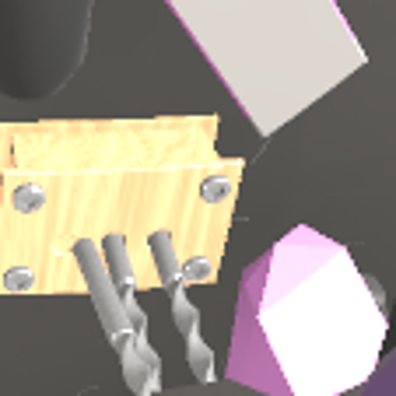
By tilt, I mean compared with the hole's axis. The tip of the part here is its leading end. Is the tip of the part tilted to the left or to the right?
The tip is tilted to the left.
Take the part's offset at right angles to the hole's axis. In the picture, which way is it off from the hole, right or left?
right
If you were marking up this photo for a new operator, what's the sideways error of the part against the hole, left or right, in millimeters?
Right, 3.3 mm
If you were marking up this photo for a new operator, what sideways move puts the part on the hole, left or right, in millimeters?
Left, 3.3 mm
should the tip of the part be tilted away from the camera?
no
